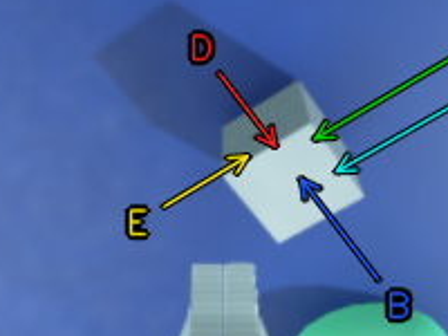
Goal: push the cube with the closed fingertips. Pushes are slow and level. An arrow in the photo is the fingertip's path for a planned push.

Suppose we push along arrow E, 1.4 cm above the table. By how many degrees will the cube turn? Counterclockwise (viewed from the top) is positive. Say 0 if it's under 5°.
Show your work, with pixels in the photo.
The push goes from [163, 206] to [247, 156].
In the photo, it goes mostly right.
The center of mass is at [288, 159].
The push's line passes above the center of mass.
Pushing right, above the center of mass, turns it clockwise.
Answer: -32
